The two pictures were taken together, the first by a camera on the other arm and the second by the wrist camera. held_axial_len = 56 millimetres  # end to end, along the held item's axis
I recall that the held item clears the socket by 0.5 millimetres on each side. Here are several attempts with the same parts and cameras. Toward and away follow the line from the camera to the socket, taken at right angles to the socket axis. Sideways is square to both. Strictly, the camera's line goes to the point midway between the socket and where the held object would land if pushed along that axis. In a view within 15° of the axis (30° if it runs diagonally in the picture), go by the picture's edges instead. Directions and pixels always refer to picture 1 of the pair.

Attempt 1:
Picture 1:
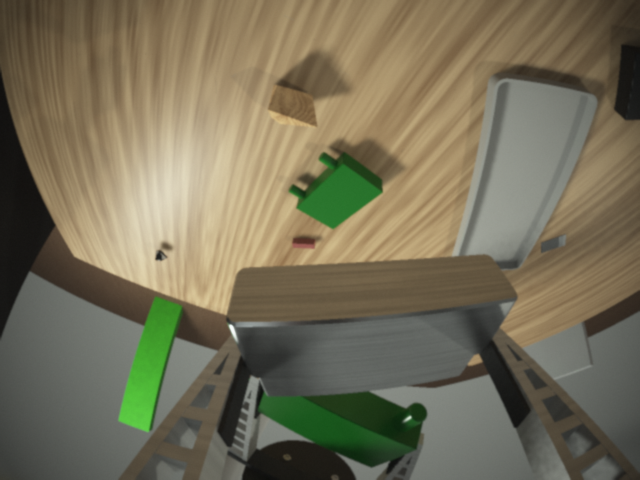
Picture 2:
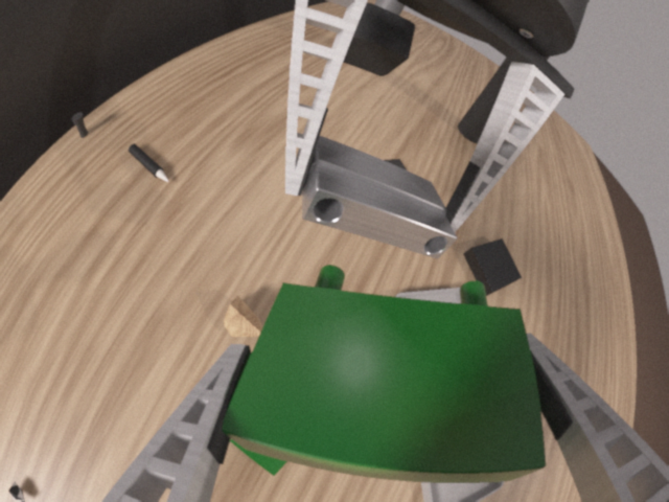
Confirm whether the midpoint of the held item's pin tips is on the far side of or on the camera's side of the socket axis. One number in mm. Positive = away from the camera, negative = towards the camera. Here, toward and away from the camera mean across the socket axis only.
3.9
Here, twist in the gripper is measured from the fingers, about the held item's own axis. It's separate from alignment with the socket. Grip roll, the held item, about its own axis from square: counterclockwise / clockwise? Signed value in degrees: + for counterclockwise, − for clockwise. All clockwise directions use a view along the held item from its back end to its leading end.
-0.3
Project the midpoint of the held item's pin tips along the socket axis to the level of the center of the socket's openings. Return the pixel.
(374, 362)
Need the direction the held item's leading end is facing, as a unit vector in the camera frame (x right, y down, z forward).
[0.31, -0.76, -0.57]

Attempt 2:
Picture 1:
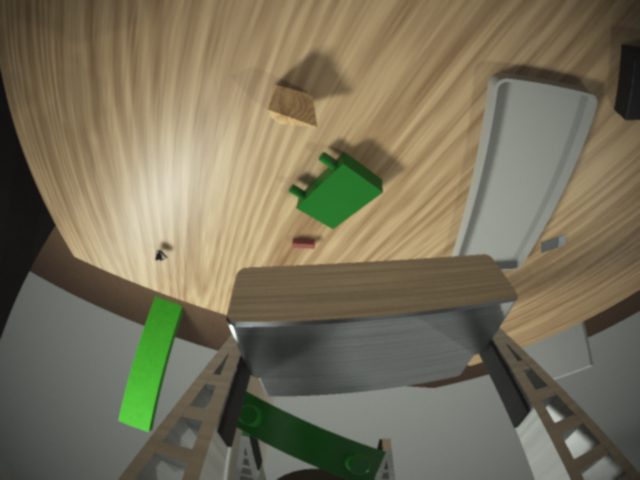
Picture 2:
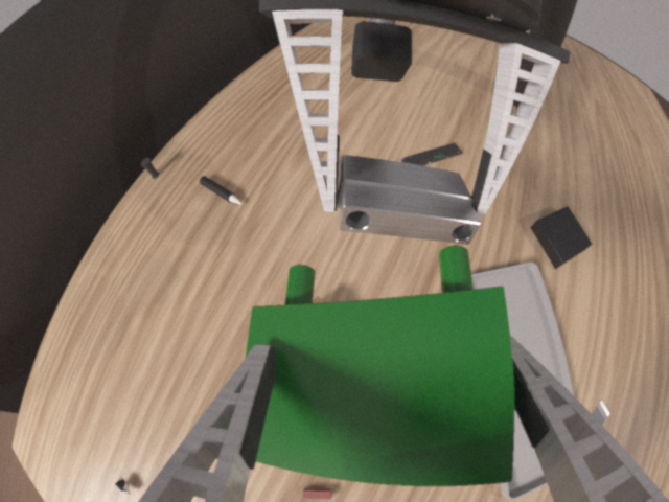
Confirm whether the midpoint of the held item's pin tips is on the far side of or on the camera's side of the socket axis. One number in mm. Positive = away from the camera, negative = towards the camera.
-14.7
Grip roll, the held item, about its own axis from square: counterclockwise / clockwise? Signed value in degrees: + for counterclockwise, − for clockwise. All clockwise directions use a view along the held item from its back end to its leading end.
19.1
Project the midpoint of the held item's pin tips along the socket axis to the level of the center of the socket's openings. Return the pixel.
(293, 417)
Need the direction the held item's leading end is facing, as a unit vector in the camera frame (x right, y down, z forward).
[0.03, -0.61, -0.79]

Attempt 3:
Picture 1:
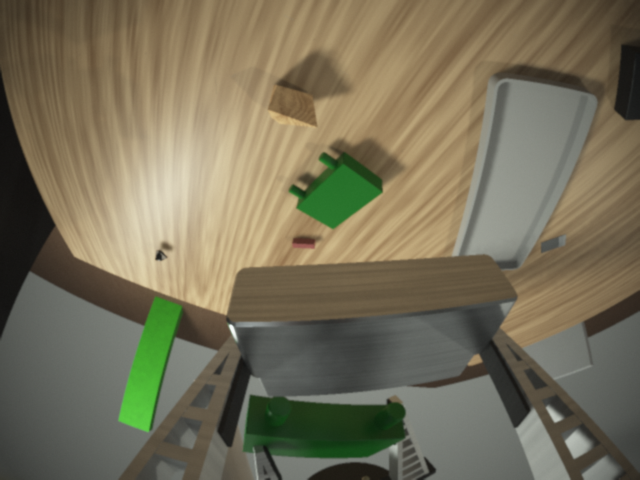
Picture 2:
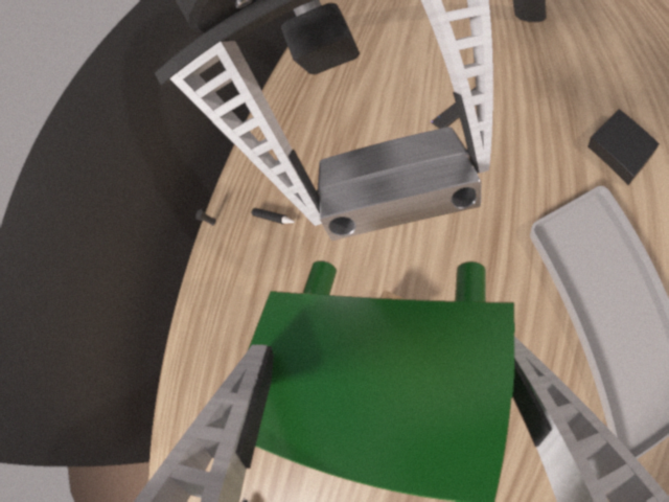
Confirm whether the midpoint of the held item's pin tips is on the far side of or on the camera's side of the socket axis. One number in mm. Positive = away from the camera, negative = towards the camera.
-4.5
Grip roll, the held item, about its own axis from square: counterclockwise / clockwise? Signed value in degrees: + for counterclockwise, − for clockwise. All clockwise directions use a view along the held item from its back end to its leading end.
19.4
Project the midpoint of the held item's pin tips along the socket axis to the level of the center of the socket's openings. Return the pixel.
(345, 382)
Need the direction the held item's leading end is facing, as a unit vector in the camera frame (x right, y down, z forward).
[0.28, -0.77, -0.58]

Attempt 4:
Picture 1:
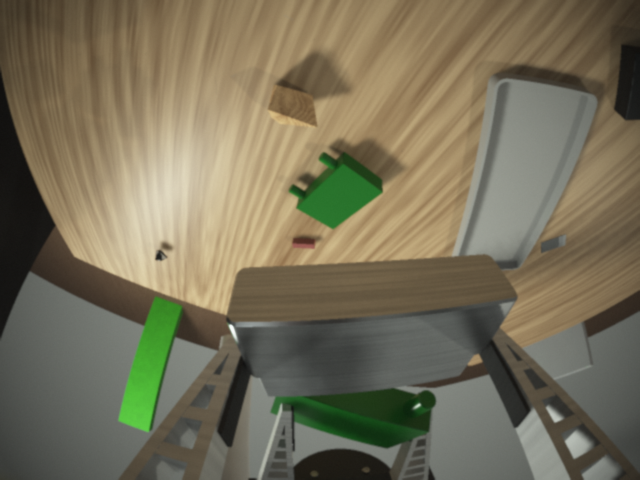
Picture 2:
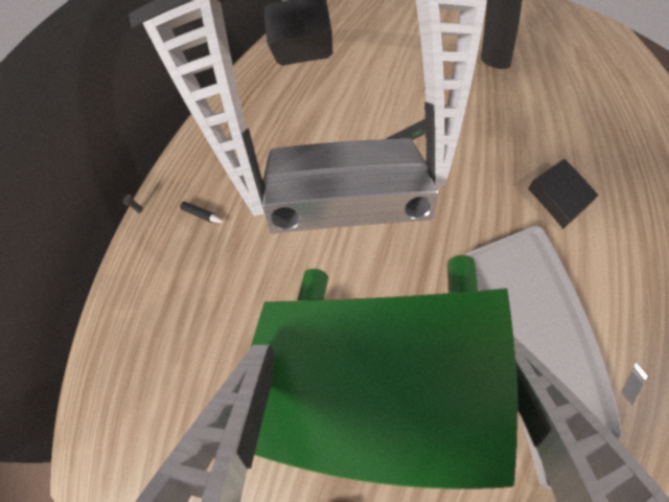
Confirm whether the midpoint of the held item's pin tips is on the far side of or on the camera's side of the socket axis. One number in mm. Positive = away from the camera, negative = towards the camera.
6.9
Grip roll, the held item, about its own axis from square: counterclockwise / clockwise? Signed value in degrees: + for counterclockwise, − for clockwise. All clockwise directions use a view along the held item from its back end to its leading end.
19.4
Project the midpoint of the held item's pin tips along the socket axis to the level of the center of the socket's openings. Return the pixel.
(385, 356)
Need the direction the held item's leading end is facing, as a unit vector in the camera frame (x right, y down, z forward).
[0.25, -0.73, -0.64]

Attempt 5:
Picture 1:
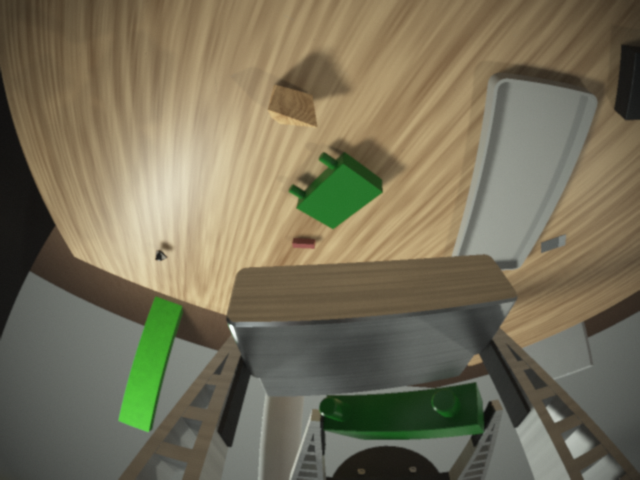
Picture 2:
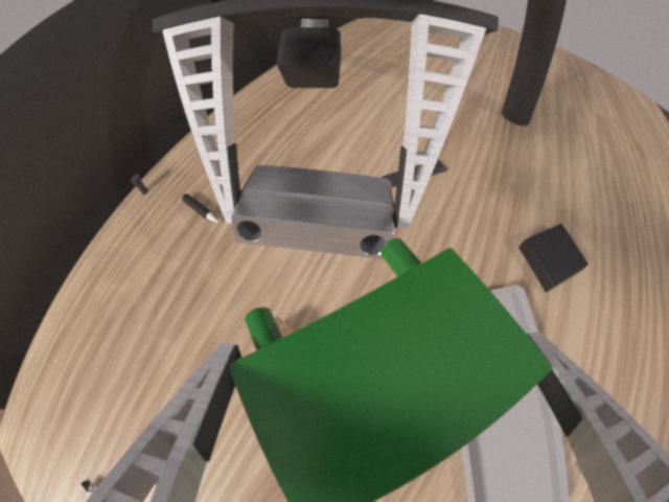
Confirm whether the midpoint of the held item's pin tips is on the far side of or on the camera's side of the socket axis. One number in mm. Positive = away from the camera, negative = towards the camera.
-0.3
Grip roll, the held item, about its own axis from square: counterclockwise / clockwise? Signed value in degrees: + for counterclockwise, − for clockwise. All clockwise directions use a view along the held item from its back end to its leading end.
4.7
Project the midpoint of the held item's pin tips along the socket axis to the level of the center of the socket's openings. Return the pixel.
(391, 379)
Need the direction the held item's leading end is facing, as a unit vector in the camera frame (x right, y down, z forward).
[-0.52, -0.63, -0.58]

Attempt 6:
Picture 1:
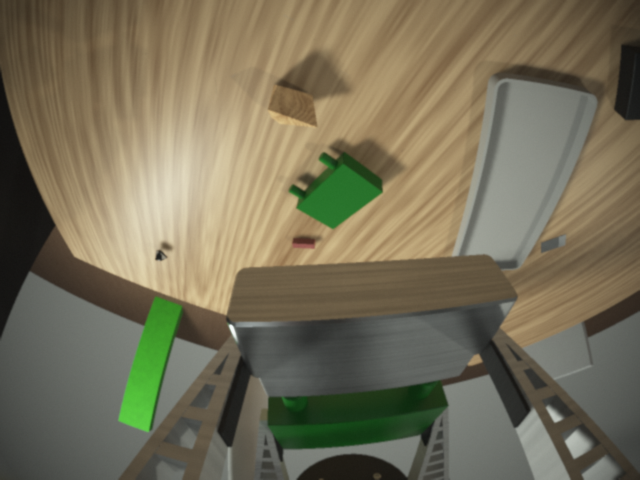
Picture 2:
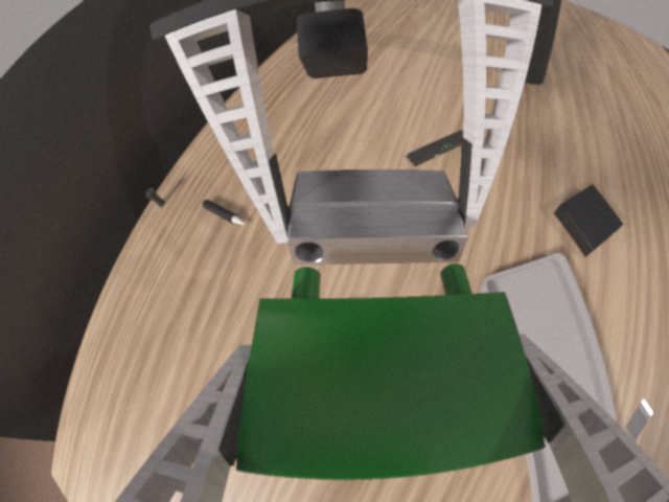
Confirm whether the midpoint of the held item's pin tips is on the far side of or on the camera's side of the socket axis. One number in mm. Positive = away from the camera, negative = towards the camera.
0.0
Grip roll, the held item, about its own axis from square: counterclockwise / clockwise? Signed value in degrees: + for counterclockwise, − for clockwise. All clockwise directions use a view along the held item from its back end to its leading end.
0.0
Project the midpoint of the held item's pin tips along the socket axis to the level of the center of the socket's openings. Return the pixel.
(365, 371)
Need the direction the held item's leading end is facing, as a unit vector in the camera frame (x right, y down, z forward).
[0.00, -0.80, -0.61]
